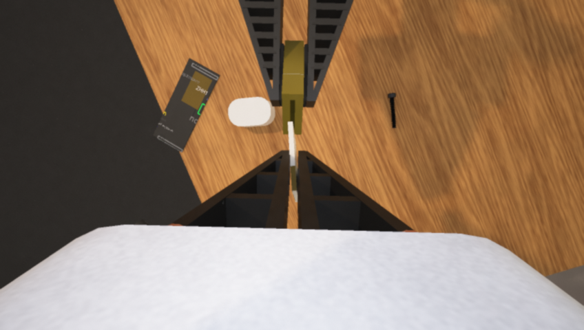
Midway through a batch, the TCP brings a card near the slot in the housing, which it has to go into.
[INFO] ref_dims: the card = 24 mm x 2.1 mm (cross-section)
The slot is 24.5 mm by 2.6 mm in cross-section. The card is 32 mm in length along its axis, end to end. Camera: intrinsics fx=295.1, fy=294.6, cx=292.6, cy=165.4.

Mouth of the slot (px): [292, 116]
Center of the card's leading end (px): [292, 132]
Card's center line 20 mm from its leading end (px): [294, 171]
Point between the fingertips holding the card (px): [294, 165]
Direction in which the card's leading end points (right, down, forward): [-0.06, -0.95, 0.32]
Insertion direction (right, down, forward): [0.02, -0.86, 0.51]
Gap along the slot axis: 0.0158 m
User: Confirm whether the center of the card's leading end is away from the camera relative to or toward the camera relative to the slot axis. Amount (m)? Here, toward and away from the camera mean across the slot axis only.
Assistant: 0.0062 m toward
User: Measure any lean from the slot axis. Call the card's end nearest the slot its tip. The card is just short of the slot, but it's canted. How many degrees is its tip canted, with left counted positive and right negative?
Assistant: +4.9°
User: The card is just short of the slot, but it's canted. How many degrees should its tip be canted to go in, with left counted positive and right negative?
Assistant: -4.9°
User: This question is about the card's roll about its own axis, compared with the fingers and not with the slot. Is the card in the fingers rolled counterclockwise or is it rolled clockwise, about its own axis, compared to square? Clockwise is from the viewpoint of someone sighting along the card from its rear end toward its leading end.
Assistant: Counterclockwise
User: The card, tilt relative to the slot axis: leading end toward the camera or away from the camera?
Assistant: Toward
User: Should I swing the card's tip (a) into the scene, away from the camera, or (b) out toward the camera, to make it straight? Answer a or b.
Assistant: a
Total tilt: 13.0°
